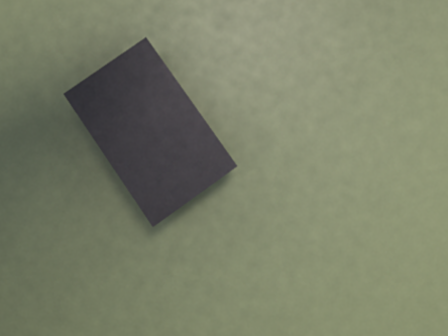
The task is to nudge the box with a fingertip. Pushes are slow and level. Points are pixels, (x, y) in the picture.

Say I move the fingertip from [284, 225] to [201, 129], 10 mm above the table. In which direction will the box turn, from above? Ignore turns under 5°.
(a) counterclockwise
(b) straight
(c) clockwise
a
